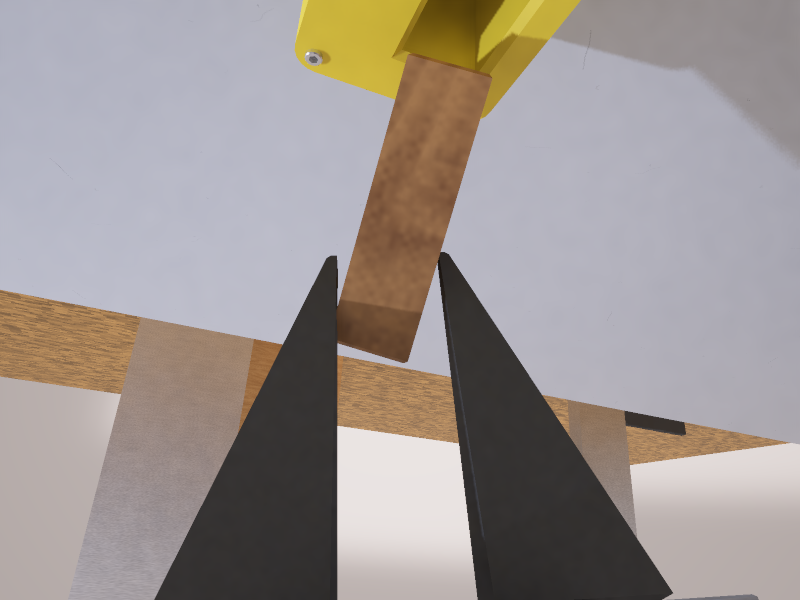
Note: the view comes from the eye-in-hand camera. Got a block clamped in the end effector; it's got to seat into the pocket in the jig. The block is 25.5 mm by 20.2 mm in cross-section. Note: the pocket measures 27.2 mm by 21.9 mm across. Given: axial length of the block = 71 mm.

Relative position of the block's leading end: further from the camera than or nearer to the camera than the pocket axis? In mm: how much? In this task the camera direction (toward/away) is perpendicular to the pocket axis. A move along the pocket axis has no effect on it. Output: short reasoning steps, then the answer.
Tip at (450, 77), pocket at (463, 30)
Gap along the axis ≈ 9.3 mm
Pushed straight in, it lands at (451, 50)
Its miss has a component of 19.1 px further from the camera
Scale that way ≈ 3.24 px/mm
Offset = 19.1 / 3.24 = 5.9 mm
So: further, 5.9 mm
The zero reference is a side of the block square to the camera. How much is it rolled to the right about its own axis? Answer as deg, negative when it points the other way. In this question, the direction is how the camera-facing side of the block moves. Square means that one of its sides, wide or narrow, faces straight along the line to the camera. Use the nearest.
-4
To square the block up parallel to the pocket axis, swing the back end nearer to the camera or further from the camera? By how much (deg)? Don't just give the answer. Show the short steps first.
If it were straight, the block would be seen about 45° from end-on
It's seen about 76° from end-on
Its back end leans 76 - 45 = 31° further from the camera, so its tip points nearer to the camera
So: nearer, 31°
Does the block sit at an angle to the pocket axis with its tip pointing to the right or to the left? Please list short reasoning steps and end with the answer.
Tip at (450, 77)
50 mm back along its center line: (395, 268)
If it were straight, that would be at (445, 252)
The difference has a component of 56.0 px to the left
At about 4.18 px/mm, that's 56.0 / 4.18 = 13.4 mm
Its back end leans asin(13.4 / 50) = 16° that way, so its tip points to the right
So: right
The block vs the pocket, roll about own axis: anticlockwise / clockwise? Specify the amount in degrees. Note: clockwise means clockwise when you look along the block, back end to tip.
anticlockwise, 21°
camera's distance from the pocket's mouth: 15.8 cm
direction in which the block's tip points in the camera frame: [0.28, -0.95, -0.13]
